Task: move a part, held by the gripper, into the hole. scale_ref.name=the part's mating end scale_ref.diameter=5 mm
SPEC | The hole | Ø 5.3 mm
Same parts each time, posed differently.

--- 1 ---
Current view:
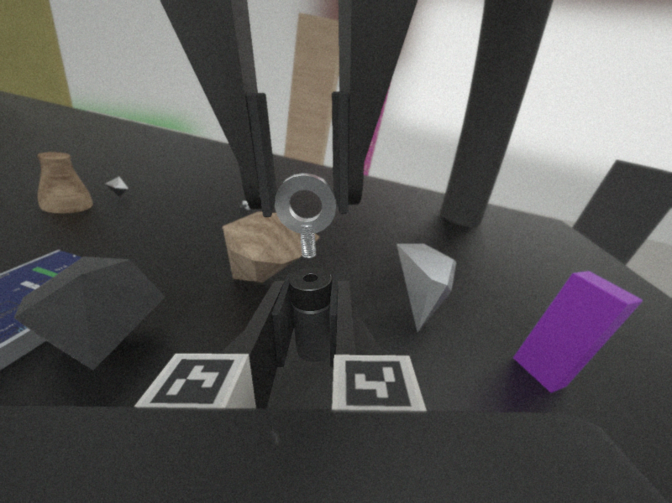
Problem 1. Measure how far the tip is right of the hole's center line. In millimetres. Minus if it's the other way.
0.0

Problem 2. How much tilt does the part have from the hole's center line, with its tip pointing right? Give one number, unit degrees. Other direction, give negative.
0.0

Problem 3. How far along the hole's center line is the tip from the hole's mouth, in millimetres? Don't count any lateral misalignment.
9.7 mm

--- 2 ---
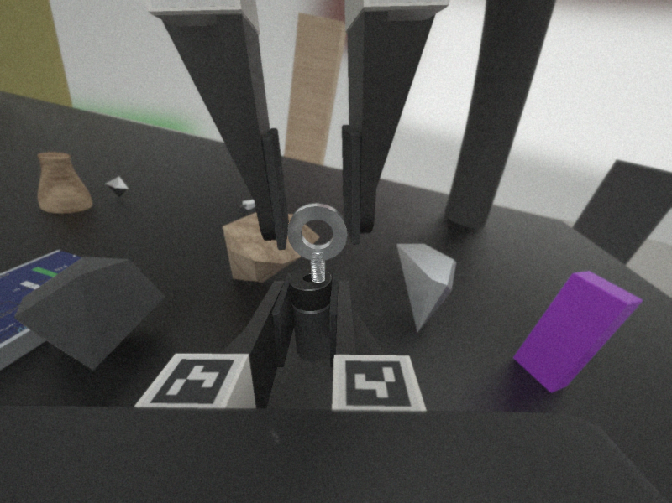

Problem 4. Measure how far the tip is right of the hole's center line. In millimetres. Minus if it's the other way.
2.8

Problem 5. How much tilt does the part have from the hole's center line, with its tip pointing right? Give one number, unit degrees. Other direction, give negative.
-1.5

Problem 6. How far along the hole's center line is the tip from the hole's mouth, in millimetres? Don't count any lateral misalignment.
0.7 mm

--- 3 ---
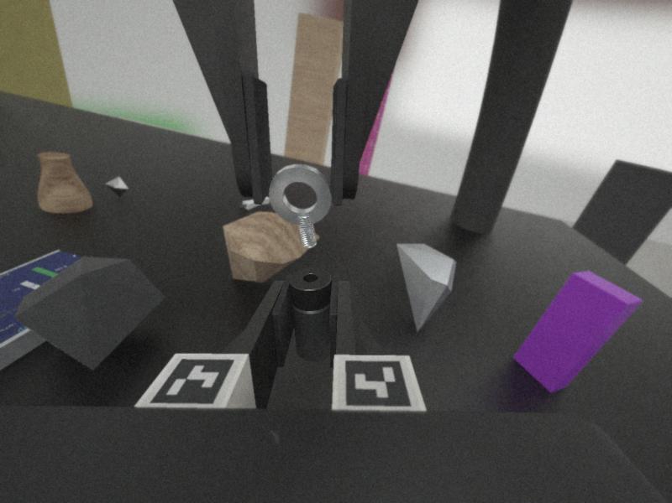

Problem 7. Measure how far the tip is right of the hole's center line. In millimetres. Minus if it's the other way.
0.5

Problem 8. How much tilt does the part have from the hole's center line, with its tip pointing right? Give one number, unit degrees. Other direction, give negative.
5.9

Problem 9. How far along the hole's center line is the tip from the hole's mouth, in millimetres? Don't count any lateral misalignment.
13.0 mm

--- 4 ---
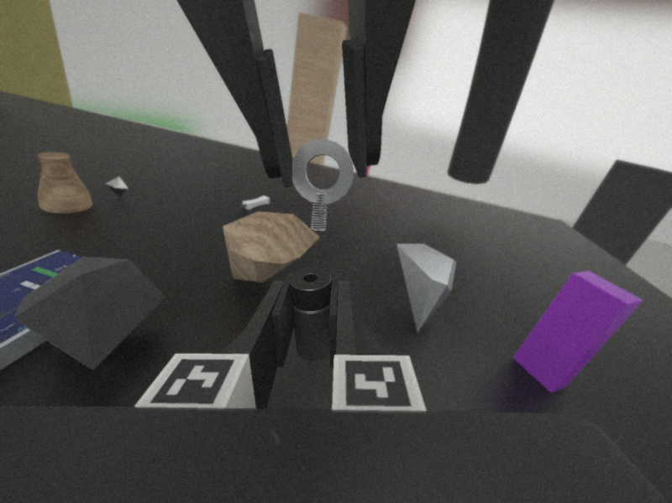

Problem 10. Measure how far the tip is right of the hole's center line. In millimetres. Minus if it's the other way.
3.6

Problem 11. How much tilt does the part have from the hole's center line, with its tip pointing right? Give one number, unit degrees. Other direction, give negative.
-7.3

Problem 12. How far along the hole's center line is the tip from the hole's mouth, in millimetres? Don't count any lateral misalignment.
19.8 mm

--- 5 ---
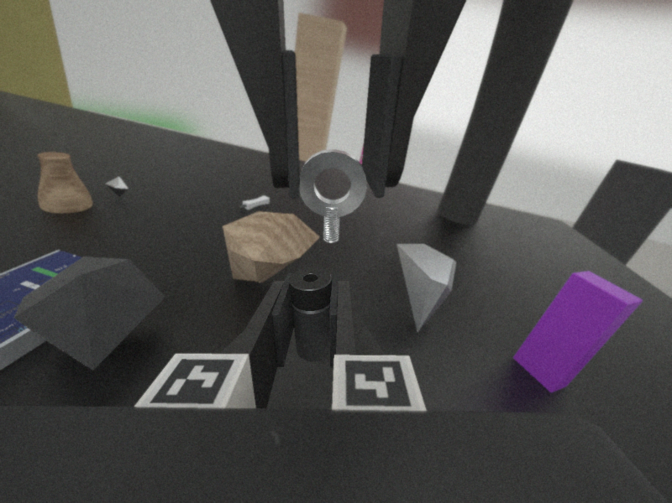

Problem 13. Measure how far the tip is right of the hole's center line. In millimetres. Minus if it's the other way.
7.7

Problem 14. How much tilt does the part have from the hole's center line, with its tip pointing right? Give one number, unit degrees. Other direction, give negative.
-2.3

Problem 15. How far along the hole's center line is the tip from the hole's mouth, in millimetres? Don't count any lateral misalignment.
17.9 mm

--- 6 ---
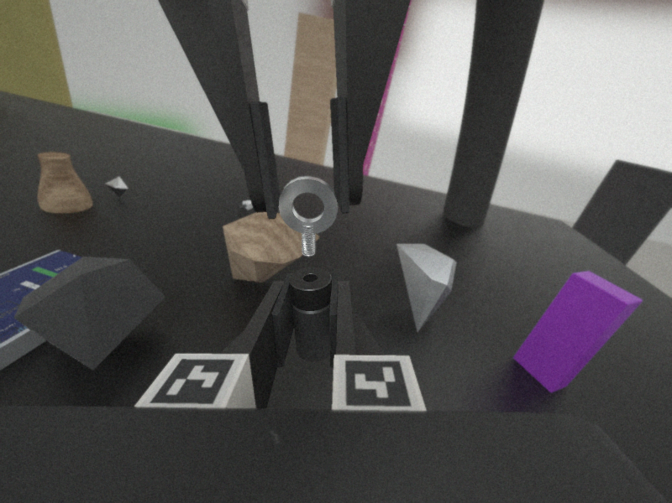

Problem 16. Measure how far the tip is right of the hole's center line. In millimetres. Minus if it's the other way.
-0.1

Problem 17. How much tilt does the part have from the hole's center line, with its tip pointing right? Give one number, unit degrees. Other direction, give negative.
-3.1

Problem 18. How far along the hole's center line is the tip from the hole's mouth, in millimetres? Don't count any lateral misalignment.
8.1 mm

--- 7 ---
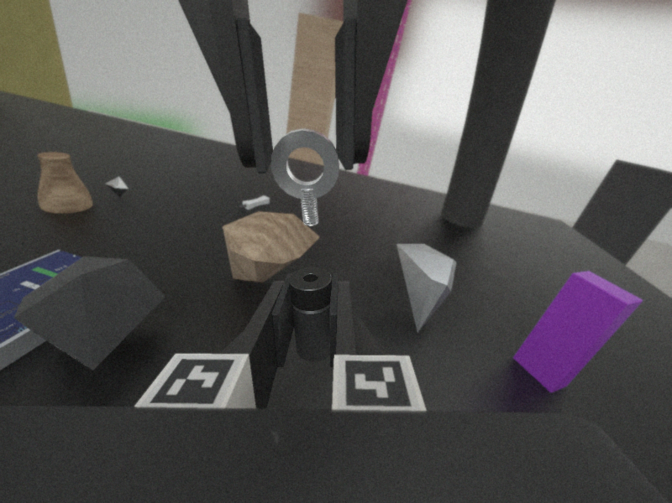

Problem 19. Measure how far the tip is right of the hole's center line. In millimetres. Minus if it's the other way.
1.3

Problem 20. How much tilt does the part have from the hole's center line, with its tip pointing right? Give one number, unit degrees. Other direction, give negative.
1.9

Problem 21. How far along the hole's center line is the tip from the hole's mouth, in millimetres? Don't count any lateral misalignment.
23.0 mm
